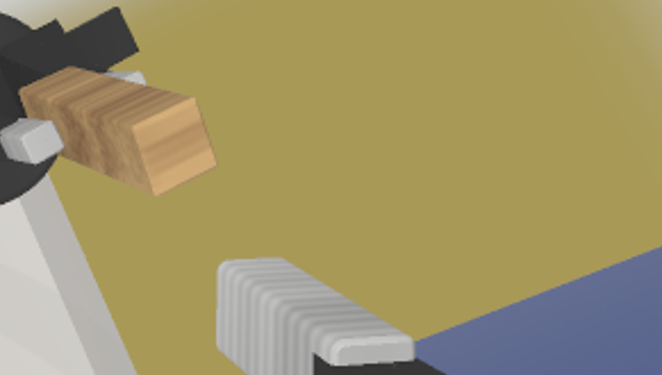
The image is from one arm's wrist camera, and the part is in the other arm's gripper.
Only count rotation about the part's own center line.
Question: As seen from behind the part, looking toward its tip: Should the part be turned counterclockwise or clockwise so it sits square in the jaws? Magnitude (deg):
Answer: clockwise, 4 deg
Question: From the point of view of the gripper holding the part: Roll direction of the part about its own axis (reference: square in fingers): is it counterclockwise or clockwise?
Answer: counterclockwise
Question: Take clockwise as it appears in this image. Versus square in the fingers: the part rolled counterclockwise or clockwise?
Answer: clockwise
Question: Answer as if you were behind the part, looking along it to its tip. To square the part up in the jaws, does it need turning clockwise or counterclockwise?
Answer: clockwise
